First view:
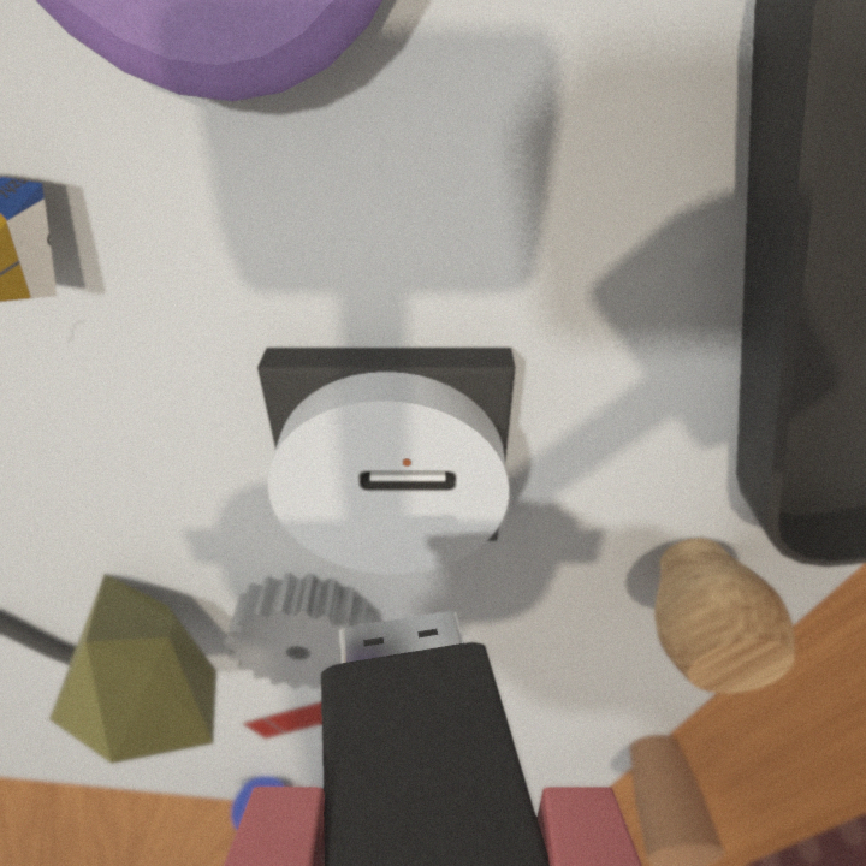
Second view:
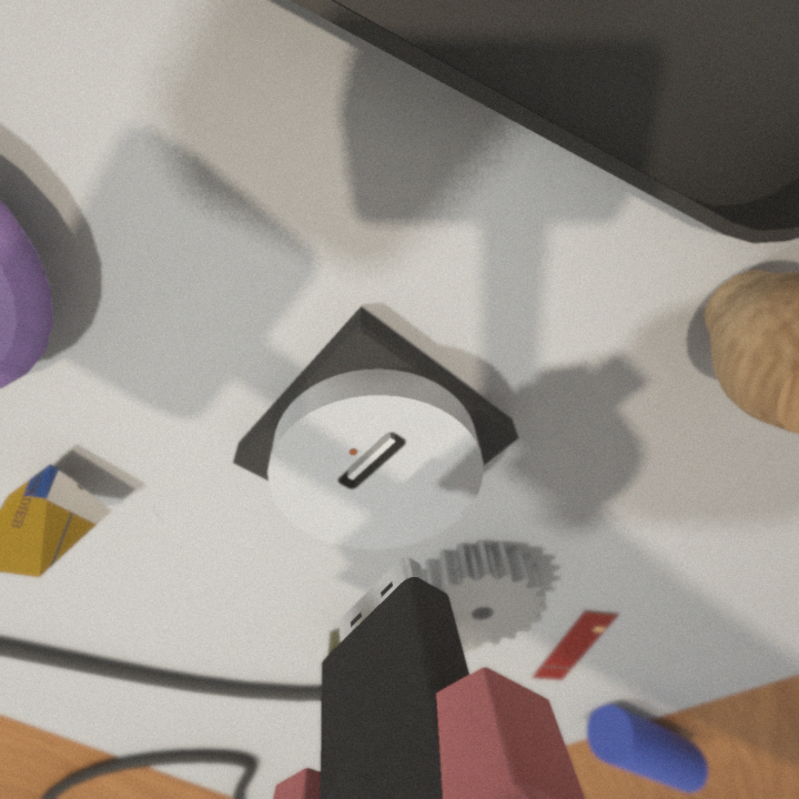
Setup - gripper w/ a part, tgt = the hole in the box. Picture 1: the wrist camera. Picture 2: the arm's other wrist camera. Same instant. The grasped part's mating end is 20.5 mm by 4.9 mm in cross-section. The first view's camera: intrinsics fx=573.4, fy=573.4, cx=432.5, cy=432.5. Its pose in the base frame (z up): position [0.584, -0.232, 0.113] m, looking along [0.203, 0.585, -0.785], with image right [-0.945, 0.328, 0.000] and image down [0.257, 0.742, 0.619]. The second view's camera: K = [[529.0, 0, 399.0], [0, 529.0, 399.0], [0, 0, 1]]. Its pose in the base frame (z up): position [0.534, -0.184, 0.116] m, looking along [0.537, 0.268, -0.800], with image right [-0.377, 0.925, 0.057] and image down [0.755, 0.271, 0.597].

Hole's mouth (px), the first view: [407, 480]
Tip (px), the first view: [398, 627]
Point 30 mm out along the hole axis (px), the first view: [401, 595]
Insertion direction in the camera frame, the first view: [0.00, -0.62, 0.79]
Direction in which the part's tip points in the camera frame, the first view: [-0.18, -0.55, 0.81]
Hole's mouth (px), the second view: [371, 461]
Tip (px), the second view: [379, 593]
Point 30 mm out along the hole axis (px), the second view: [373, 566]
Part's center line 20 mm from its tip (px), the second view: [390, 689]
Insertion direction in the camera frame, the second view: [-0.06, -0.60, 0.80]
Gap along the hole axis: 35.1 mm
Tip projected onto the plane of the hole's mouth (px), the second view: [375, 466]
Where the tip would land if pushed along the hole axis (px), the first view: [405, 486]
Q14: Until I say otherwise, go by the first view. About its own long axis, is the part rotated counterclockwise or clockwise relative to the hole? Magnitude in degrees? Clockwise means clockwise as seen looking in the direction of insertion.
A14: 0°
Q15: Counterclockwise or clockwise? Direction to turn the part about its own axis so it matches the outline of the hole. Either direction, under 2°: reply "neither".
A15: neither
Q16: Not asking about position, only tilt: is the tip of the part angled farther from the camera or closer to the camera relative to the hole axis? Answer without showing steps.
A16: Farther
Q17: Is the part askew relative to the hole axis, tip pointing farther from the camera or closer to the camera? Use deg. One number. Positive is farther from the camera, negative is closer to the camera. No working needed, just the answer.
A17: +5
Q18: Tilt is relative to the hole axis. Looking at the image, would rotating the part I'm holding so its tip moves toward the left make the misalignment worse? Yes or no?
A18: Yes
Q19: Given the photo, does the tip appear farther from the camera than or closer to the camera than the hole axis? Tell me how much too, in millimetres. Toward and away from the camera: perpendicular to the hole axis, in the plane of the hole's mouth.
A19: 1.8 mm farther
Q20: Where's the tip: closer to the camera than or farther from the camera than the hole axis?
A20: Farther
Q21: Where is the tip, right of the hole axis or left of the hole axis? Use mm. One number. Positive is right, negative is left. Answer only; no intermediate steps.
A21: -0.3
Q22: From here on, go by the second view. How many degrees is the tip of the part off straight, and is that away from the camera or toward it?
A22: 10°, away from the camera
